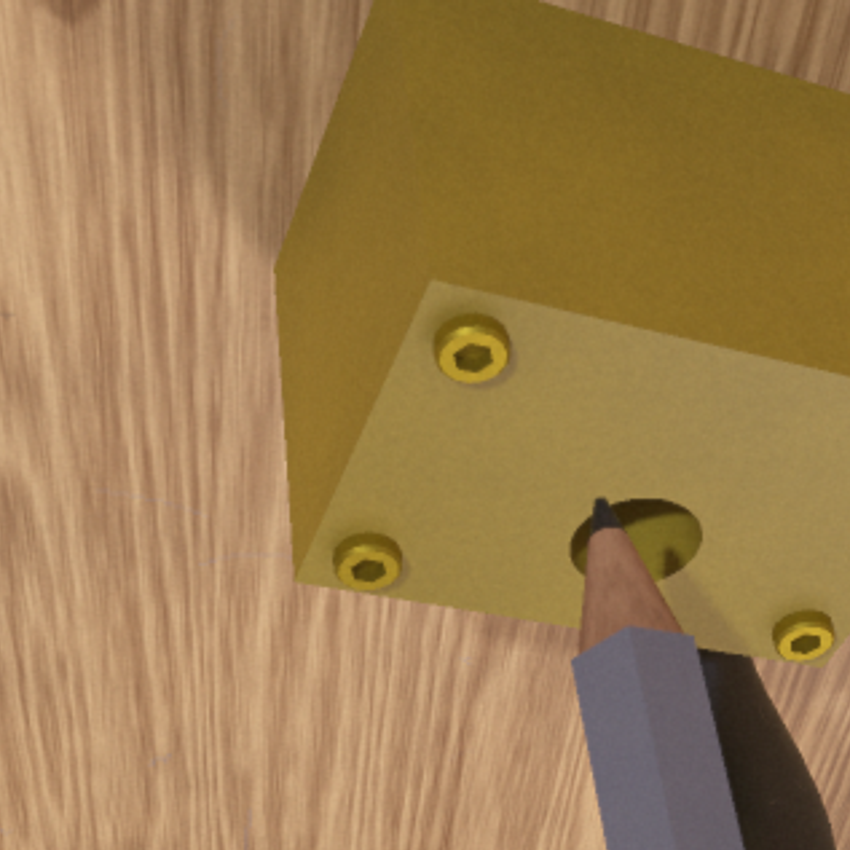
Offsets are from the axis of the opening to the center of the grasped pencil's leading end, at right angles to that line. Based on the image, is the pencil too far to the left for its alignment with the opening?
Yes

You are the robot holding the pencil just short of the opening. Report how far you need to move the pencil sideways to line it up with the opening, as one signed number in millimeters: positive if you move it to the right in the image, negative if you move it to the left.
+2 mm

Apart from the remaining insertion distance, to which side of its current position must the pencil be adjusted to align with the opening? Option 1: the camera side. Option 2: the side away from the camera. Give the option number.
2

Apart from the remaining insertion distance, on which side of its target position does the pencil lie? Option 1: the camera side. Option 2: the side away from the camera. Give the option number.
1
